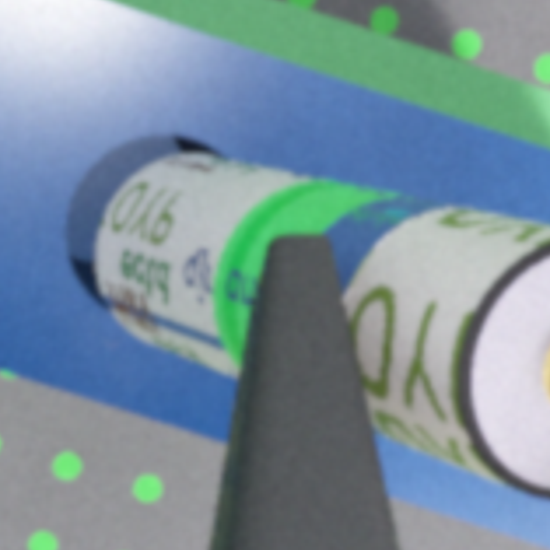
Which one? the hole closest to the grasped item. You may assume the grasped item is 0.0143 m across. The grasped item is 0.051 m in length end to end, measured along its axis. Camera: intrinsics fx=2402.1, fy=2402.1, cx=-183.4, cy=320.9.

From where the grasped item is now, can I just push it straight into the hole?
No. Swing the grasped item's back end 15.2° to the left, pivoting on its tip. Then push it straight in.
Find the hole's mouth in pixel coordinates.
(161, 230)
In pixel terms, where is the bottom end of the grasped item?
(185, 251)
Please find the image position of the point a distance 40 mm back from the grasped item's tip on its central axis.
(480, 340)
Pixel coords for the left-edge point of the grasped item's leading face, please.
(93, 255)
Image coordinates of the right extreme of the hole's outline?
(257, 230)
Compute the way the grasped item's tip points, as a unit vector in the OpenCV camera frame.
[-0.27, -0.15, 0.95]
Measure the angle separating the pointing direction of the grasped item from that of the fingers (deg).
49.7°
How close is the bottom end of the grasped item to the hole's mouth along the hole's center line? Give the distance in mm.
Hard to tell when looking along the axis: probably 2 to 22 mm. A side view would help.
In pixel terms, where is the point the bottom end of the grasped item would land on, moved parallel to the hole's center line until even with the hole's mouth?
(162, 231)
